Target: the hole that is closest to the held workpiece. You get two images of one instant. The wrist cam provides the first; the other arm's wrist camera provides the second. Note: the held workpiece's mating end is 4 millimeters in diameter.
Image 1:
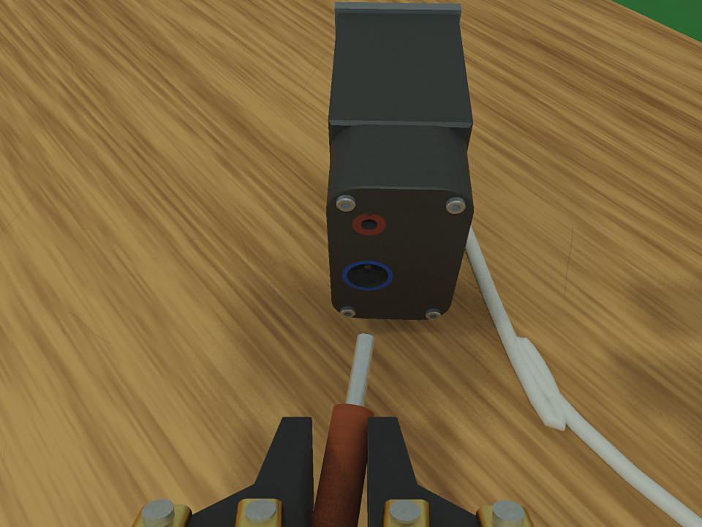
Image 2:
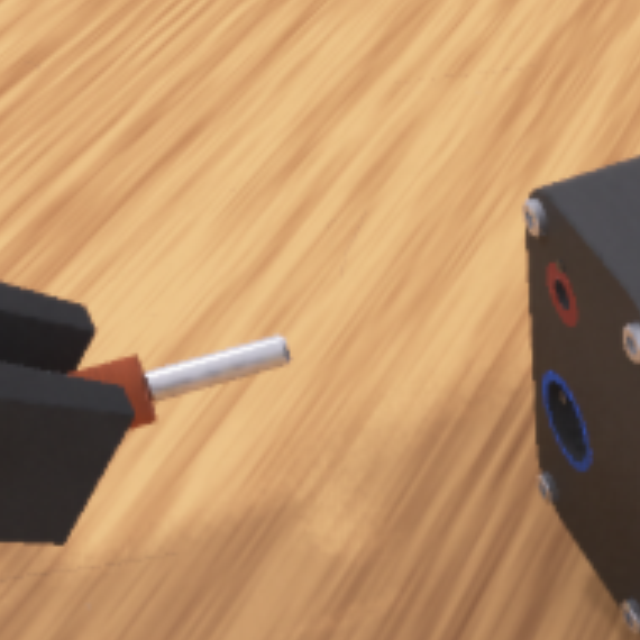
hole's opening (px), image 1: (369, 224)
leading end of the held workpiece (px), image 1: (366, 335)
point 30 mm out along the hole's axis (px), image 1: (367, 318)
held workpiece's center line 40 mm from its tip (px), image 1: (334, 523)
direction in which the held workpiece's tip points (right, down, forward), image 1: [0.16, -0.82, 0.55]
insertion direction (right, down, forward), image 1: [0.03, -0.80, 0.60]
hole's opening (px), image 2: (562, 294)
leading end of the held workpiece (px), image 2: (287, 348)
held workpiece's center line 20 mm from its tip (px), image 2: (130, 392)
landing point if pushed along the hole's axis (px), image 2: (560, 257)
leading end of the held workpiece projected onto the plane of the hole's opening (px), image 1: (369, 209)

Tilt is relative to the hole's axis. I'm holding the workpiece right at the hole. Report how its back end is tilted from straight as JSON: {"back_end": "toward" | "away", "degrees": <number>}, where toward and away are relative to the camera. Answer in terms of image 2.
{"back_end": "away", "degrees": 8}

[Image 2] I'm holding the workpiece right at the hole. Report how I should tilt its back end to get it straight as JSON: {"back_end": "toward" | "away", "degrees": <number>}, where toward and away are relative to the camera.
{"back_end": "toward", "degrees": 8}

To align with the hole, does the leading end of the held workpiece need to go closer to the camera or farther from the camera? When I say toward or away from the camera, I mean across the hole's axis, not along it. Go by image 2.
farther

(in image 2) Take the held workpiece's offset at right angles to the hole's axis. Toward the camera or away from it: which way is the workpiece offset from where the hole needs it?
Toward

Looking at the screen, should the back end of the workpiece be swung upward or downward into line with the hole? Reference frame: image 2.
downward

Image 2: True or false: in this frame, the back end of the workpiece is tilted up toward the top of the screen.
True

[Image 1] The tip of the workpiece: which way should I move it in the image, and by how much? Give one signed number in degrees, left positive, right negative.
8°

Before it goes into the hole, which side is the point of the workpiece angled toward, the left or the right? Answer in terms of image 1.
It's angled toward the right.
